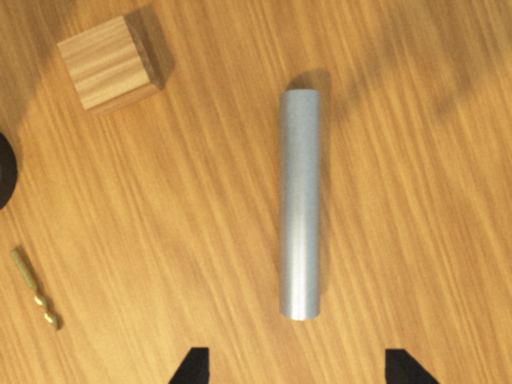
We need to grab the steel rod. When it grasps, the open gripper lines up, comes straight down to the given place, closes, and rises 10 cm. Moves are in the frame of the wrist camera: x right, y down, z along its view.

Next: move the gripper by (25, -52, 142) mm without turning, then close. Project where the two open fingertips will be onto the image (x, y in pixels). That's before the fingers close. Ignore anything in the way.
(265, 203) and (344, 203)

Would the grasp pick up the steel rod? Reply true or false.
true
